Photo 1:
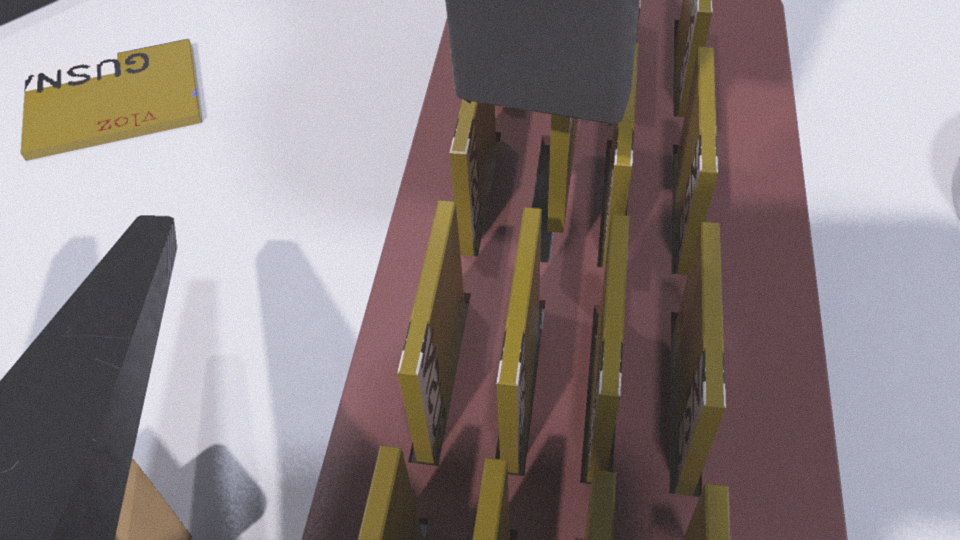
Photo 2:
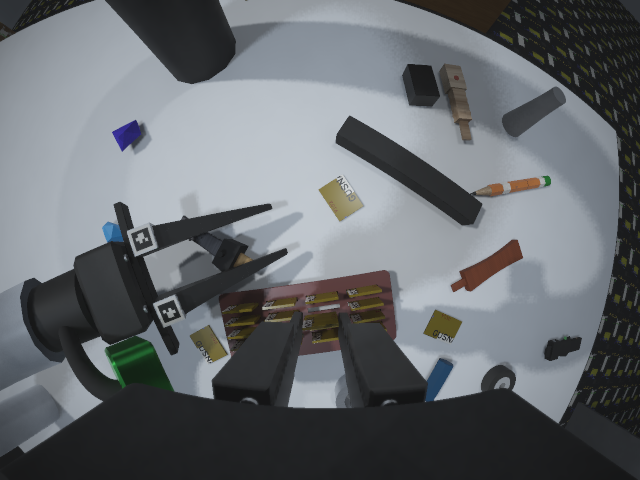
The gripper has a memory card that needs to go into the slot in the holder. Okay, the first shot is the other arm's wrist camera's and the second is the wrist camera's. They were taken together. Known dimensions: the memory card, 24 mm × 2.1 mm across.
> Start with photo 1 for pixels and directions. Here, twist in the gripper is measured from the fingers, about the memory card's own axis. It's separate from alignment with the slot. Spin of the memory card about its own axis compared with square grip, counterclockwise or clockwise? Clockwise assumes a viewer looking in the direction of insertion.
counterclockwise
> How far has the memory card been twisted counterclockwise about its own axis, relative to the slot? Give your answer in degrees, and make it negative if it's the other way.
-1
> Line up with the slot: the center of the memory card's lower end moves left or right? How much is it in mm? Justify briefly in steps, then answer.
Leading end at [564, 167], slot at [545, 195]
Gap along the axis ≈ 8.9 mm
Pushed straight in, it lands at [562, 211]
Its miss has a component of 16.7 px right
Scale that way ≈ 6.8 px/mm
Offset = 16.7 / 6.8 = 2.5 mm
Answer: 2.5 mm left
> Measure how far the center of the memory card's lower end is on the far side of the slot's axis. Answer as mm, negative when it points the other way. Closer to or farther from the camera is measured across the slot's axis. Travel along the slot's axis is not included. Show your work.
Photo 1: leading end at [564, 167], slot at [545, 195]
Photo 2: leading end at [320, 314], slot at [323, 308]
Let g be the gap along the axis, d the offset away from photo 1's camera, and s the offset to the right in photo 1
s ≈ 2.5 mm
In photo 1 it looks 3.8 mm out along the axis: 0.68 g + 0.73 d - 0.01 s = 3.8
In photo 2 it looks -2.6 mm across the axis (right is positive): 0.98 d + 0.18 s = -2.6
Solving: g = 9.0 mm, d = -3.1 mm
Answer: -3.1
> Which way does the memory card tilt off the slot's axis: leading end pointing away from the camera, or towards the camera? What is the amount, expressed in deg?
0°
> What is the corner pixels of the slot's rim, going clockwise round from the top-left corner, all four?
[542, 135], [565, 136], [550, 262], [523, 260]
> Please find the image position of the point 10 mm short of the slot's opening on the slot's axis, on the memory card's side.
[547, 145]
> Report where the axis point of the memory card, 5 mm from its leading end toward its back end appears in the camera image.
[565, 141]
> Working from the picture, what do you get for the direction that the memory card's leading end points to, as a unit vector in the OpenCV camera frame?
[0.04, 0.62, 0.79]
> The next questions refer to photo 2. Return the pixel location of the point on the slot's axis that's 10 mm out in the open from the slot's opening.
[323, 311]
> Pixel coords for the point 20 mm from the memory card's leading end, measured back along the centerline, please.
[320, 321]
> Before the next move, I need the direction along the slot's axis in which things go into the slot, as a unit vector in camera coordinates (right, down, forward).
[0.01, 0.01, 1.00]
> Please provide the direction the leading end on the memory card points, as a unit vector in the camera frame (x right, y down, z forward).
[0.01, 0.01, 1.00]
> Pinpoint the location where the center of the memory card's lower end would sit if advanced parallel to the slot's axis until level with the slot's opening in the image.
[320, 311]
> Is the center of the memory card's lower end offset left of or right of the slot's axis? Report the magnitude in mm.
2.5 mm left
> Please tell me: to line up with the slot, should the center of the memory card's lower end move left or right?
right
